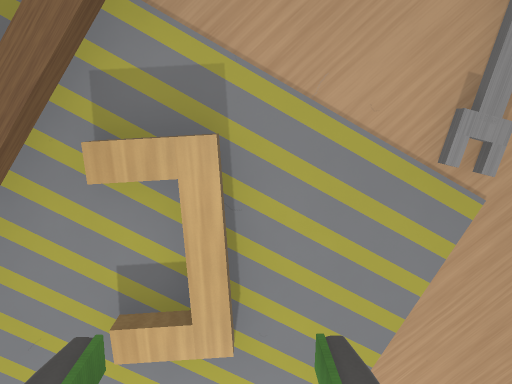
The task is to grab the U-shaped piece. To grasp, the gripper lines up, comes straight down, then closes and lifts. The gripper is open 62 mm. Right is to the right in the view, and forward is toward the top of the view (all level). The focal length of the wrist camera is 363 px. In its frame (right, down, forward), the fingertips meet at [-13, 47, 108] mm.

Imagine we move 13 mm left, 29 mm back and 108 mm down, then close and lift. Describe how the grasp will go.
It's held firmly, and lifts cleanly.
